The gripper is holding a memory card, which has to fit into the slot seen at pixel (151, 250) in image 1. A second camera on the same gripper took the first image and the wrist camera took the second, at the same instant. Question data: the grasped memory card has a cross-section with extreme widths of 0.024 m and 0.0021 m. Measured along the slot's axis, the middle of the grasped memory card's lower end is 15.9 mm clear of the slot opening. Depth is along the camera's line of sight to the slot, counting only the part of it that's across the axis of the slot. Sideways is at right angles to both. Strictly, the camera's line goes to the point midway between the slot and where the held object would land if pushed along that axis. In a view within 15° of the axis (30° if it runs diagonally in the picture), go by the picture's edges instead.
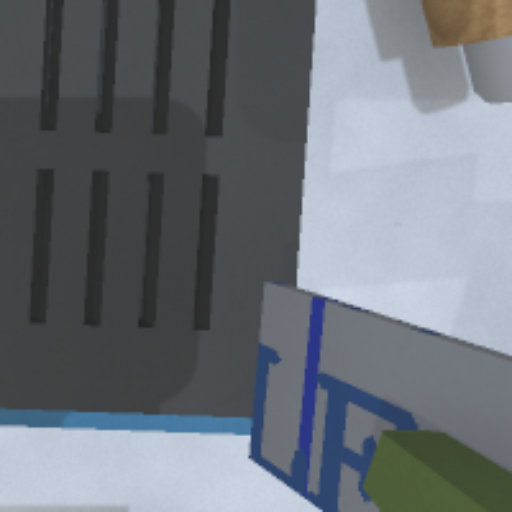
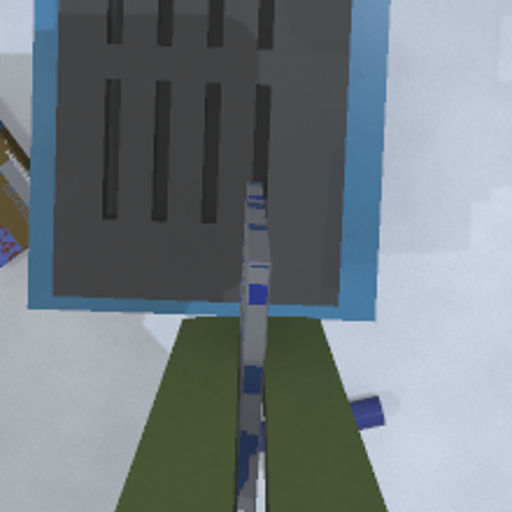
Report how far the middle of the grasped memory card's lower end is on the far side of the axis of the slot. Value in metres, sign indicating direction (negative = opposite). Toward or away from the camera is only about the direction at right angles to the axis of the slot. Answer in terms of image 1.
+0.011
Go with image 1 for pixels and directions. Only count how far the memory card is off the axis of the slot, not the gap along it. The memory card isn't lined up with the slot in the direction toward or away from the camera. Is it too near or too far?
Too far
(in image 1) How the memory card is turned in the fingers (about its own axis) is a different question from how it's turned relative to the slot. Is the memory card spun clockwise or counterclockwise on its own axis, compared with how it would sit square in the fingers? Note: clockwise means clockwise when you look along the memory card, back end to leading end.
Clockwise
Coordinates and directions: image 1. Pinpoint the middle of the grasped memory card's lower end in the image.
(263, 369)
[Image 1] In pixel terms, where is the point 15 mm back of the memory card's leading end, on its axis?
(361, 420)
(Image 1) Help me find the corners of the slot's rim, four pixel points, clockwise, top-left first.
(147, 172), (164, 173), (154, 328), (138, 327)
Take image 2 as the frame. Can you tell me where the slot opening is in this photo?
(211, 153)
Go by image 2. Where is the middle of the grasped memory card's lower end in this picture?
(249, 261)
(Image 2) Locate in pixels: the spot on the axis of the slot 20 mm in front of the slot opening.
(201, 180)
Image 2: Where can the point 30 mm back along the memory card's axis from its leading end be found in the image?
(251, 377)
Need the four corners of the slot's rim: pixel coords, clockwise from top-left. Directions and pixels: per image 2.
(205, 82), (221, 82), (216, 223), (201, 223)
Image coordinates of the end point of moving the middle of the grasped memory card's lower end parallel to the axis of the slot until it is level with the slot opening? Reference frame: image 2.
(249, 227)
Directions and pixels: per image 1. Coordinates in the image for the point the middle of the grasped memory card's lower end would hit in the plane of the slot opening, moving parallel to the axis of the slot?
(191, 332)
